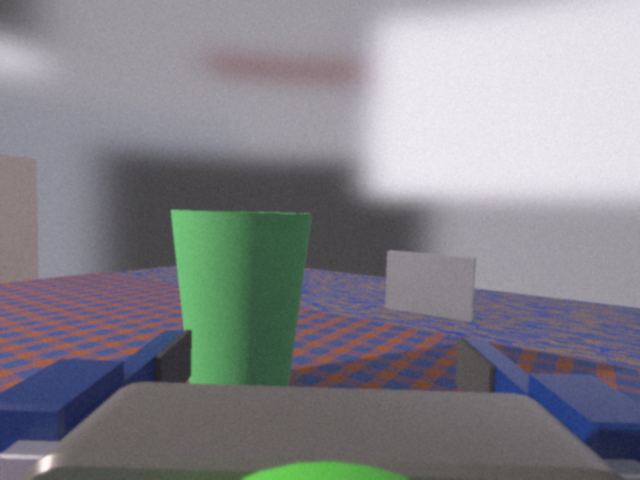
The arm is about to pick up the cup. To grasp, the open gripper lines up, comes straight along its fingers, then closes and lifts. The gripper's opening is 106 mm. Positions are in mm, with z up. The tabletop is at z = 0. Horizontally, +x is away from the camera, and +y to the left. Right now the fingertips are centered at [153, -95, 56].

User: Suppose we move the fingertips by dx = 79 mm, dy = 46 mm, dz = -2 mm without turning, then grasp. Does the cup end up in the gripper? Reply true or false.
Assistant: true

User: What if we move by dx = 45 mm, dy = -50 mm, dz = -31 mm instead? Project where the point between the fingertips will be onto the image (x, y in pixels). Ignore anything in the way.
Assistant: [418, 388]

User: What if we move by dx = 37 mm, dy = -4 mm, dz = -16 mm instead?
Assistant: [330, 363]
